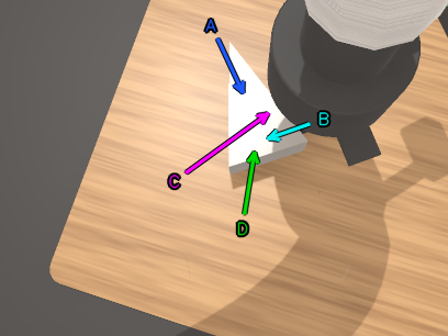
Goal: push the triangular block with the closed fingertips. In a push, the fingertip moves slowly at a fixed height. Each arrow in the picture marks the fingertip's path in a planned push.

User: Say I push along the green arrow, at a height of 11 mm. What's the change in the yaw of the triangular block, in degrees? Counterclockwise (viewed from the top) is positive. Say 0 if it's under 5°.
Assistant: 0
